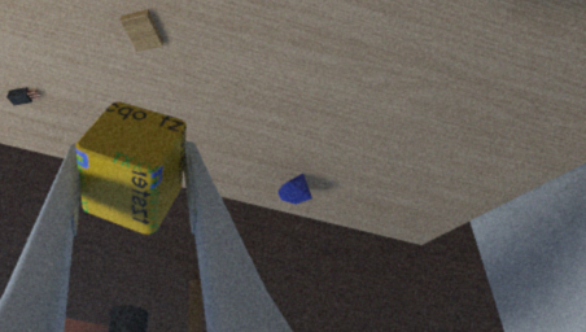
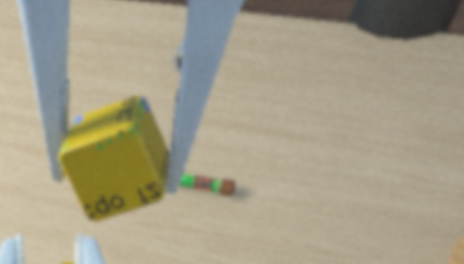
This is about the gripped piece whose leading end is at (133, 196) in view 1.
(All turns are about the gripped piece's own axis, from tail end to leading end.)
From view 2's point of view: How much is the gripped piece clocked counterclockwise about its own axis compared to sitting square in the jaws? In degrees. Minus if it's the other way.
+26.8
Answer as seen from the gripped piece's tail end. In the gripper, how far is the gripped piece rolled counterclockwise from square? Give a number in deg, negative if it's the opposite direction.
-26.8
